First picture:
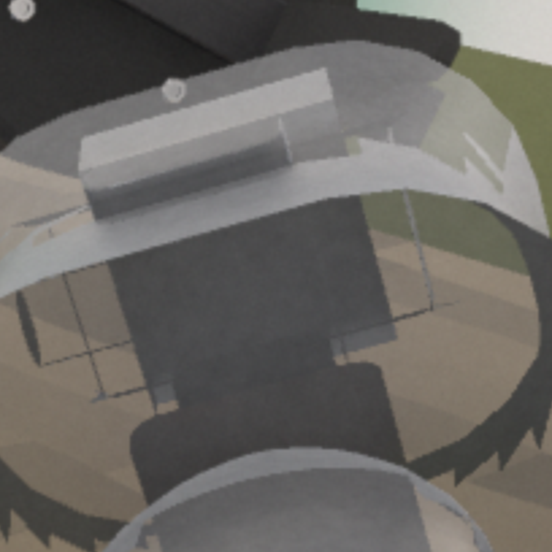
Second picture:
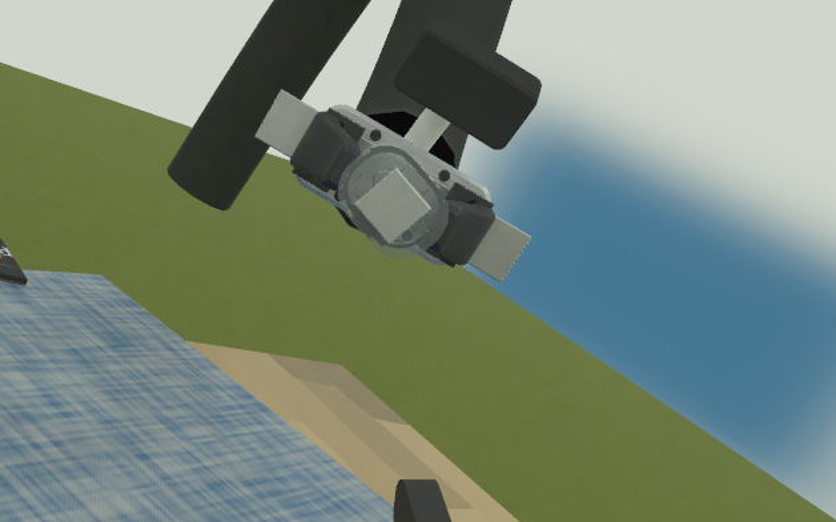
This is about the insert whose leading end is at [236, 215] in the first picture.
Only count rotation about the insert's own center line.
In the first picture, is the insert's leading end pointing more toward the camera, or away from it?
Away
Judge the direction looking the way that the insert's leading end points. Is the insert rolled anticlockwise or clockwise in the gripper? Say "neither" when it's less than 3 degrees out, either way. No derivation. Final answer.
Anticlockwise
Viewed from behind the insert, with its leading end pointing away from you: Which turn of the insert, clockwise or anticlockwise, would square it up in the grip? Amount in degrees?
Clockwise, 18.1 degrees
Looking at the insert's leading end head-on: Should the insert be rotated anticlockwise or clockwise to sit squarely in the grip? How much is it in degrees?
Anticlockwise, 18.1 degrees
